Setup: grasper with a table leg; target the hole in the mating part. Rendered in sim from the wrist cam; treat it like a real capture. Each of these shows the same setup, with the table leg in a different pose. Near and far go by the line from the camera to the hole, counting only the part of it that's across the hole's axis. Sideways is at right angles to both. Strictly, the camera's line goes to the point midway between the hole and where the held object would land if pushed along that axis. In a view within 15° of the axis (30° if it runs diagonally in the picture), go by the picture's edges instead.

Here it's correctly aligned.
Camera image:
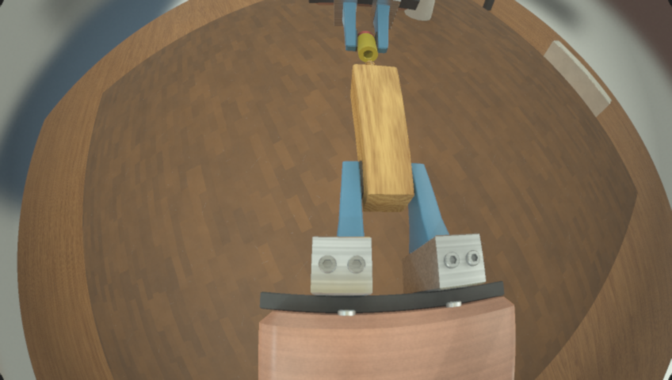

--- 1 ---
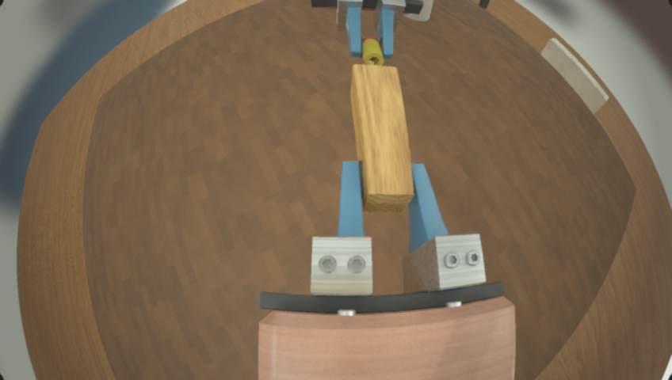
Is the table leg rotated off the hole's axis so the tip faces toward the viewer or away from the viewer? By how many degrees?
0 degrees

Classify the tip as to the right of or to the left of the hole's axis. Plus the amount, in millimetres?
3.0 mm left

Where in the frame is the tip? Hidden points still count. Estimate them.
(369, 64)

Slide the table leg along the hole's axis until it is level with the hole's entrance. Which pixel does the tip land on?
(368, 57)

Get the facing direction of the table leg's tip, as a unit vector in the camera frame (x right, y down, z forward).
[0.01, -0.89, 0.45]

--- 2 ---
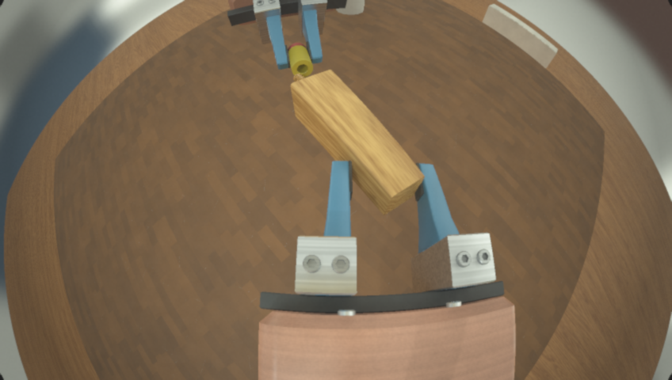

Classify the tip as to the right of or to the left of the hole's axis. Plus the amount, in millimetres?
4.5 mm left

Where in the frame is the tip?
(297, 77)

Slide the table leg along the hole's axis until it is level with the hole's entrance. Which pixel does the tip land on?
(296, 73)

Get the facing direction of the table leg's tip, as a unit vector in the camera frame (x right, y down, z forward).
[-0.53, -0.74, 0.41]

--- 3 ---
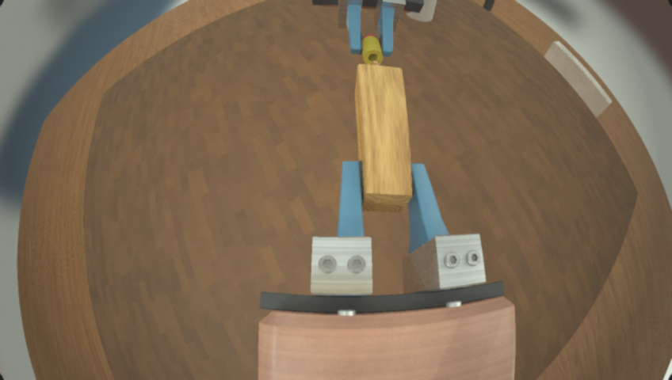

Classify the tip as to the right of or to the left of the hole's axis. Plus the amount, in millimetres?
0.7 mm right

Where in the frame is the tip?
(375, 64)

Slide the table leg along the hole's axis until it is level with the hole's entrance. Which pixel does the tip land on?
(373, 56)

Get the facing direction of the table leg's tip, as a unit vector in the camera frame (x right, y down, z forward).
[0.06, -0.89, 0.45]

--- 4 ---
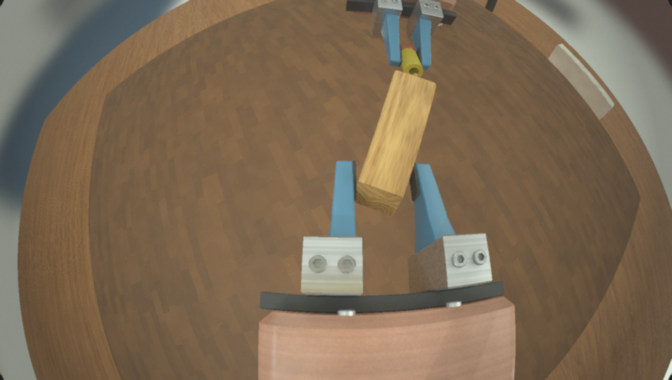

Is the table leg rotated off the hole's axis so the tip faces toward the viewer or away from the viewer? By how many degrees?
13 degrees away

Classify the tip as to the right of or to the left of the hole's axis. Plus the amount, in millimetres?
0.1 mm left

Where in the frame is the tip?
(415, 77)

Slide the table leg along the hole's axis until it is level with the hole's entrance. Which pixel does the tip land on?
(413, 71)

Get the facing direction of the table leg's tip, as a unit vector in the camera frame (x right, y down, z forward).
[0.37, -0.81, 0.46]
